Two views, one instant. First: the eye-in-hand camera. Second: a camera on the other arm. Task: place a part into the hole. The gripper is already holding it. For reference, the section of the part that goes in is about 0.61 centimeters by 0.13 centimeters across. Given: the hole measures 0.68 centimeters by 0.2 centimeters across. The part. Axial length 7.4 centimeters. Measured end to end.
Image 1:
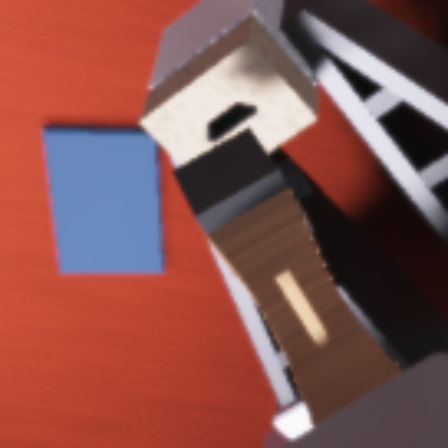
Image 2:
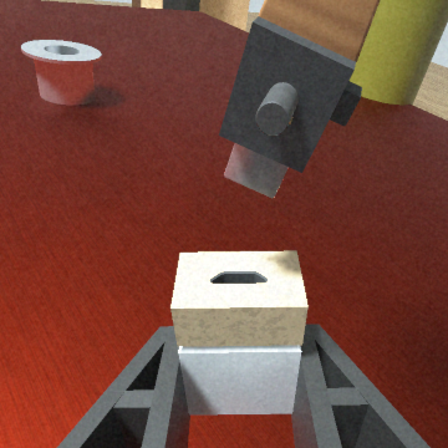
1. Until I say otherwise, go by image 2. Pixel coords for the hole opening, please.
(238, 277)

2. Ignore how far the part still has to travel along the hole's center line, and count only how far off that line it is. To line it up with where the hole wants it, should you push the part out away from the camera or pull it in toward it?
Pull in

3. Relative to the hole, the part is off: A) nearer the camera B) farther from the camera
B

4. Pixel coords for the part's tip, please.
(249, 185)

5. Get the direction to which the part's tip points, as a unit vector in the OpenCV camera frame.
[-0.30, 0.61, 0.73]

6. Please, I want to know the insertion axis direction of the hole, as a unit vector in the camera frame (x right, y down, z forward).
[0.01, 0.74, 0.67]

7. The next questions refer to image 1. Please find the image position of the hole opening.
(228, 120)

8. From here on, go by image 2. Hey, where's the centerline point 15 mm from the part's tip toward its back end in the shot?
(308, 39)

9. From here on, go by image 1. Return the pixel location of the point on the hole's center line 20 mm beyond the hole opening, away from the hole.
(213, 224)

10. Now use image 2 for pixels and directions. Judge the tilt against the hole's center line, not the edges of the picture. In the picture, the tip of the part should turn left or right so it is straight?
right

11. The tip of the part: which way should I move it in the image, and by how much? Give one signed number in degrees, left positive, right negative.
-19°

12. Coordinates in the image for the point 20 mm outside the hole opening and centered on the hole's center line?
(236, 110)

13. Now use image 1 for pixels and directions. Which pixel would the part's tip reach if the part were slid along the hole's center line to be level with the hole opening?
(223, 98)

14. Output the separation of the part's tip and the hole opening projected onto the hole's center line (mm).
11 mm

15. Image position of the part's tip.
(214, 153)

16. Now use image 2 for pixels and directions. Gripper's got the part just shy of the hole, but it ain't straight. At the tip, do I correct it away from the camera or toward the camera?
Toward

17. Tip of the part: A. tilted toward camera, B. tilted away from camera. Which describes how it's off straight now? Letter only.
B

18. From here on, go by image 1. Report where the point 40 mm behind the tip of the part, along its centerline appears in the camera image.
(345, 377)

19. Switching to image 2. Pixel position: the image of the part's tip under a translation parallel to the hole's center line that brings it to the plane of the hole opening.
(249, 265)

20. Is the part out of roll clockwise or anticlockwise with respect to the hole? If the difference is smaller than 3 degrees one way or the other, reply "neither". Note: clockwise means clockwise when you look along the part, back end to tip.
clockwise

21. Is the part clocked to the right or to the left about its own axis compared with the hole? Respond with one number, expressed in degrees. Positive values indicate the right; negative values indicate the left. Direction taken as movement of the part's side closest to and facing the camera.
-15
